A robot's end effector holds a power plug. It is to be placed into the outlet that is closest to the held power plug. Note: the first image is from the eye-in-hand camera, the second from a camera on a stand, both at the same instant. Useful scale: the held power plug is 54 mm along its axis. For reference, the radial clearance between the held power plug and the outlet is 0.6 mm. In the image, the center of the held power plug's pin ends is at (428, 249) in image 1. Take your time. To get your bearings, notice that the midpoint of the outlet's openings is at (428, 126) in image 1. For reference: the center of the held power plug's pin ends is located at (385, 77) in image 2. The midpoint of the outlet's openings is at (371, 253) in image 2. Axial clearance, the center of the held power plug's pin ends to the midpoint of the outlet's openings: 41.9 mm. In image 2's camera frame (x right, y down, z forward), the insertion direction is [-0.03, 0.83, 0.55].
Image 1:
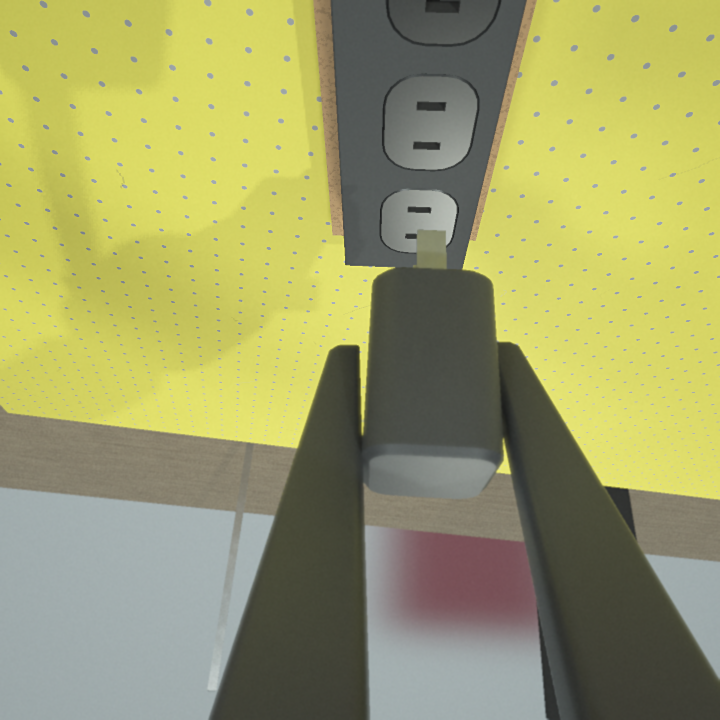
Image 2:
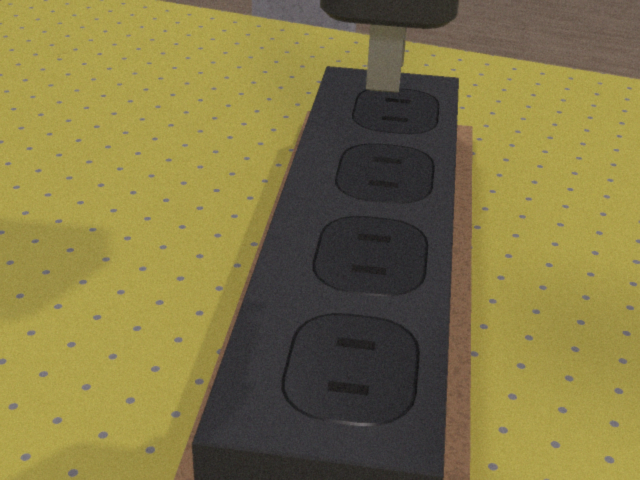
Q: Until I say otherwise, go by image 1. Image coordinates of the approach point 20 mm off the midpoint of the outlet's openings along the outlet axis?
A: (428, 181)
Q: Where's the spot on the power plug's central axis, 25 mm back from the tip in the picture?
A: (428, 342)
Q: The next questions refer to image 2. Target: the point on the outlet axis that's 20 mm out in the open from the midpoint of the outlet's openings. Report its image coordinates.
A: (377, 175)
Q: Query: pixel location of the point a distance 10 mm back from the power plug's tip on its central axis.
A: (389, 29)
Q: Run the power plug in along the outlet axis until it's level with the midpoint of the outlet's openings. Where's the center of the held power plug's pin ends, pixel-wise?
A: (371, 252)
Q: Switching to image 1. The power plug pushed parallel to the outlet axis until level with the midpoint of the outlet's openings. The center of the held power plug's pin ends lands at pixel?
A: (428, 125)
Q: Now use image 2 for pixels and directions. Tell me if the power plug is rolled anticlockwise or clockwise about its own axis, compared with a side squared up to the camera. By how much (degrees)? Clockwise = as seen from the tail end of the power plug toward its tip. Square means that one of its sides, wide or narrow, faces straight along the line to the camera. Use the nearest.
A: 3 degrees clockwise
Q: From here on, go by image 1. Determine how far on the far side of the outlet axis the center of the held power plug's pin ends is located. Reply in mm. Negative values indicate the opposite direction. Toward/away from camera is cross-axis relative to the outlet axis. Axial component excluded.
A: -1
